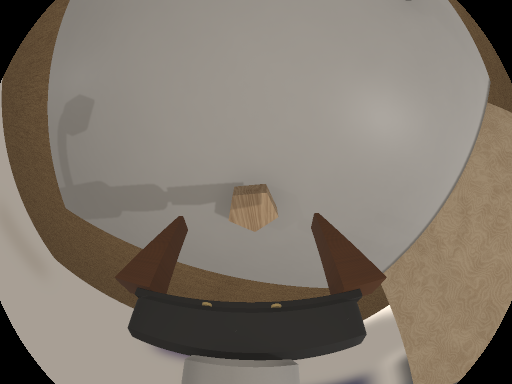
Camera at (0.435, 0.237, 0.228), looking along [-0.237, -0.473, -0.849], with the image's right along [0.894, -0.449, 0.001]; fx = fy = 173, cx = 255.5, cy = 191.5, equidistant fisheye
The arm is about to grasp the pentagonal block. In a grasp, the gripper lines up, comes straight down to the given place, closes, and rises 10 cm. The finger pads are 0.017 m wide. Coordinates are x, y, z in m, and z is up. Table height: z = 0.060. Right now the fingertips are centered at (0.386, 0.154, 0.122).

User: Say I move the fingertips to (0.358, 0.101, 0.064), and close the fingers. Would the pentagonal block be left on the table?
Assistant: Yes.
